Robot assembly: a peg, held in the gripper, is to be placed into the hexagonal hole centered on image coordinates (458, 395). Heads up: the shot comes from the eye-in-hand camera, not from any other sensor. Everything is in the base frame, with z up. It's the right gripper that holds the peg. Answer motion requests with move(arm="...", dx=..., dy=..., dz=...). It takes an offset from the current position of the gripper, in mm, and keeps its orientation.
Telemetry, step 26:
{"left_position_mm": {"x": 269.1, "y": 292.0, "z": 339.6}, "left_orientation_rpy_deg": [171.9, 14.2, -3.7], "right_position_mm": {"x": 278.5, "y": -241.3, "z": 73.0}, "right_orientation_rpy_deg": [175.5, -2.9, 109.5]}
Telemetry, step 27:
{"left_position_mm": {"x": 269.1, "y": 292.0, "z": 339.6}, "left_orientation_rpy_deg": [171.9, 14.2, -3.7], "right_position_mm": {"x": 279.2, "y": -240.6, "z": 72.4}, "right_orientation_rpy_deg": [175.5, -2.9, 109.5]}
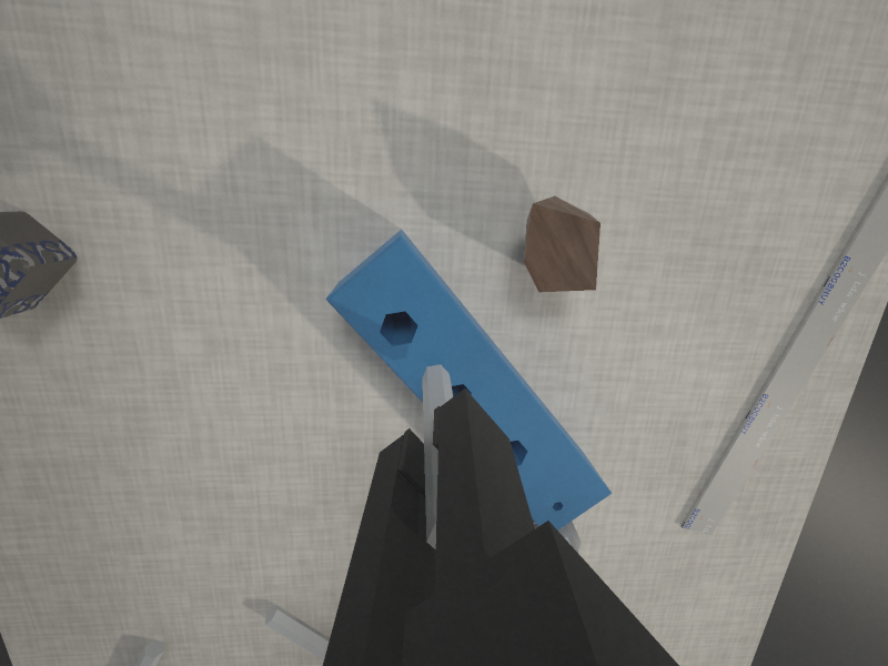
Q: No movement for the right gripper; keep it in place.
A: move(arm="right", dx=0.0, dy=0.0, dz=0.0)
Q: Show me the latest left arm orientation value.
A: [171.9, 14.2, -3.7]
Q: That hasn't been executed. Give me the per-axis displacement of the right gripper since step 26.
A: {"x": 0.7, "y": 0.7, "z": -0.6}
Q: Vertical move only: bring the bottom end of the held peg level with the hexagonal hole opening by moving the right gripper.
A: move(arm="right", dx=0.0, dy=0.0, dz=-7.4)
